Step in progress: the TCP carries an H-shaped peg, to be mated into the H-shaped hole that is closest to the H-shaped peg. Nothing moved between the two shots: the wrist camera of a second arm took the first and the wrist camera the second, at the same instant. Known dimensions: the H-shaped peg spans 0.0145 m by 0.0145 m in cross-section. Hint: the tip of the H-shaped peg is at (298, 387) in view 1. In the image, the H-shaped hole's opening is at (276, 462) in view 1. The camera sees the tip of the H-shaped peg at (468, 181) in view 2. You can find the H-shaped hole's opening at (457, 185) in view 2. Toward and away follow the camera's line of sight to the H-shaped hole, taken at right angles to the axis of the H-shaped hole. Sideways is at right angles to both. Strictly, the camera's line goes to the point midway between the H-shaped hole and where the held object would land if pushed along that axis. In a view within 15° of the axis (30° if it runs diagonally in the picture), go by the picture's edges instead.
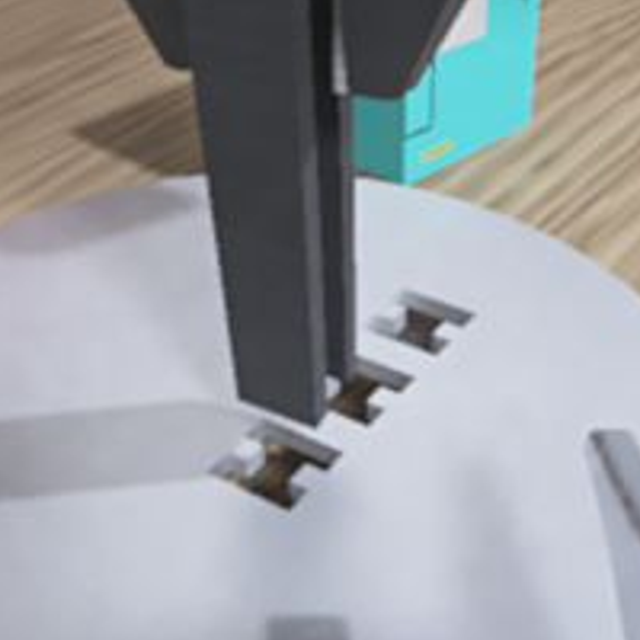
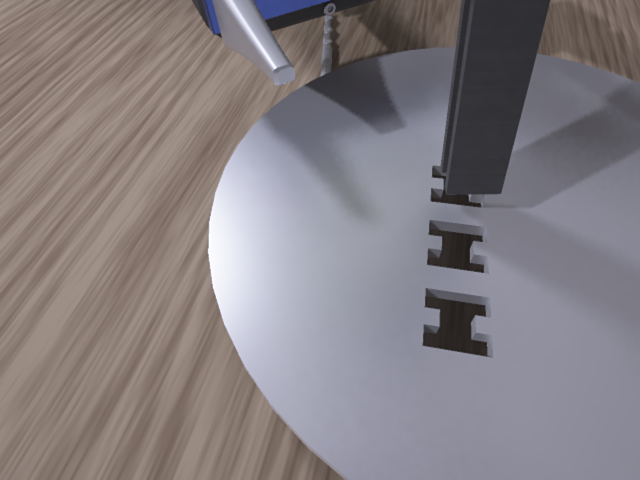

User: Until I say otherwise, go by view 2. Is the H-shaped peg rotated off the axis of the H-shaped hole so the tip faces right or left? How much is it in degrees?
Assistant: Right, 7 degrees
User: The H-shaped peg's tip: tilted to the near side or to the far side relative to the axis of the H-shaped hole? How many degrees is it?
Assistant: Near side, 8 degrees
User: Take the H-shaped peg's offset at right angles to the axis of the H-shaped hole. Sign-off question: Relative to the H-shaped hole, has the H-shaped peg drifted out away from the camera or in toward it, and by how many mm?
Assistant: In toward the camera, 7.7 mm
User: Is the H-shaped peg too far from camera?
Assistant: No
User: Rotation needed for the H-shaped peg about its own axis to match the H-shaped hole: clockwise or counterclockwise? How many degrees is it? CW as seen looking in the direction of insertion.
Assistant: Clockwise, 6 degrees
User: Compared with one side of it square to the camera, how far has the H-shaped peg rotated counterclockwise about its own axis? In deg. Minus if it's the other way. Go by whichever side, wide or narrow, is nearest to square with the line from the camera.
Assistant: 14
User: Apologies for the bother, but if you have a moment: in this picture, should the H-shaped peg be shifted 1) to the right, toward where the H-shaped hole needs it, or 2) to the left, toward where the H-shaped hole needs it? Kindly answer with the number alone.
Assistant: 2
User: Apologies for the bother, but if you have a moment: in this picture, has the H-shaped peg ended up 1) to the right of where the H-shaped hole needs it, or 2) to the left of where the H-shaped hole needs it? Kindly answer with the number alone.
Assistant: 1
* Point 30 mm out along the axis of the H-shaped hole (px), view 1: (267, 313)
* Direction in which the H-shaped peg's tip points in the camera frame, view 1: [0.07, 0.57, 0.82]
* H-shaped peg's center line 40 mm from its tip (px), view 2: (496, 33)
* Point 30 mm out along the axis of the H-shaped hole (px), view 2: (484, 105)
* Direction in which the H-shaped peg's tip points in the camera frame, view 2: [0.08, 0.74, 0.67]
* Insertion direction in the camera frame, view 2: [0.03, 0.60, 0.80]
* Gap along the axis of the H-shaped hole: 10.2 mm
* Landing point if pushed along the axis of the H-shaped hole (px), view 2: (460, 204)
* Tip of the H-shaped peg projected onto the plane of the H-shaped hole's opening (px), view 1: (299, 433)
